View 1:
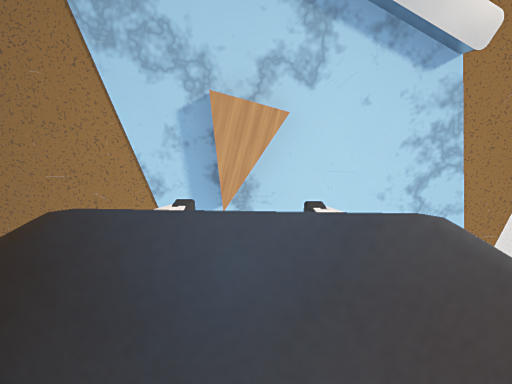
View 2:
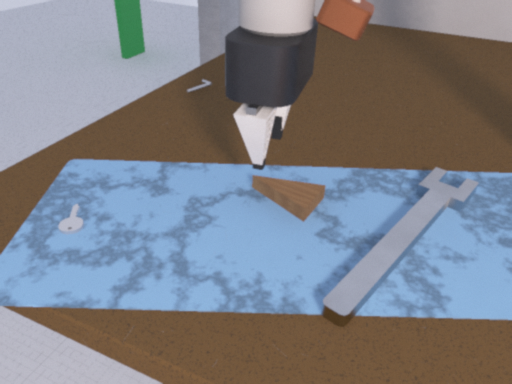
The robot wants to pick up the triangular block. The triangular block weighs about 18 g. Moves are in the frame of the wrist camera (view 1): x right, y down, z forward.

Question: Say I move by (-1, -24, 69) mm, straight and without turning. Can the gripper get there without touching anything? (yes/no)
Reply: no

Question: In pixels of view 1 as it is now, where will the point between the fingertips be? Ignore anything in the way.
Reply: (250, 171)

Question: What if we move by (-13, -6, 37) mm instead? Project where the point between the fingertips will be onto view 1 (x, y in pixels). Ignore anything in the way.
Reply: (231, 196)

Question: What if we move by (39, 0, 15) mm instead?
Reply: (318, 207)

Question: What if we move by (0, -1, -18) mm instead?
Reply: (248, 208)

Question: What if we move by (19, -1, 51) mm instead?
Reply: (277, 202)

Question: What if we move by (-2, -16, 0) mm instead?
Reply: (245, 177)
